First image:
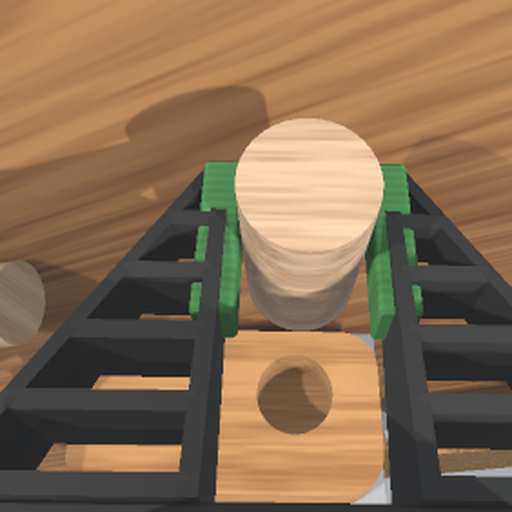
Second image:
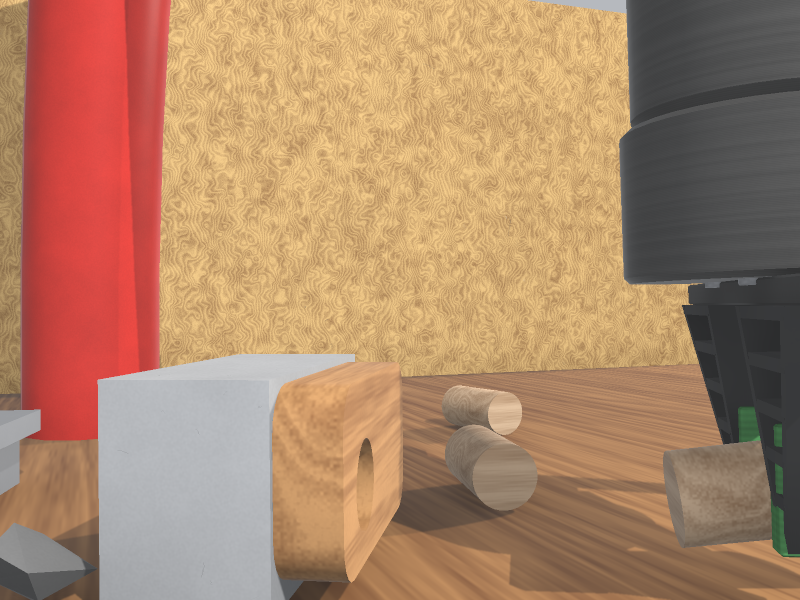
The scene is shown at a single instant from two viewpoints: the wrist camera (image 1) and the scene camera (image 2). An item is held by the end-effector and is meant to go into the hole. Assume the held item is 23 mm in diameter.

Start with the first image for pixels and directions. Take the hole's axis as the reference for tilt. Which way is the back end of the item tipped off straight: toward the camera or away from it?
The back end is tipped toward the camera.
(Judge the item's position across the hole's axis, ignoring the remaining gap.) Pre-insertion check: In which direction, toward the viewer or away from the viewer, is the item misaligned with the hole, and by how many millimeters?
Away from the viewer, 1.9 mm
